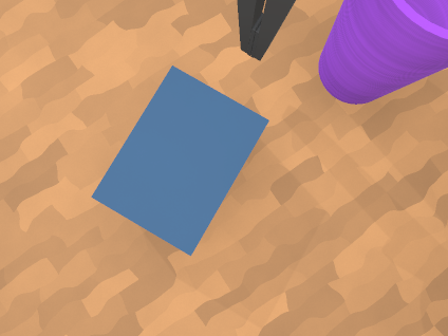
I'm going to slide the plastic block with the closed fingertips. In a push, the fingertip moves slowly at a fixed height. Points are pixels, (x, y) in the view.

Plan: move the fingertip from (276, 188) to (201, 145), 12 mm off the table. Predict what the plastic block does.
It slides, and turns counterclockwise by about 25° (seen from above).
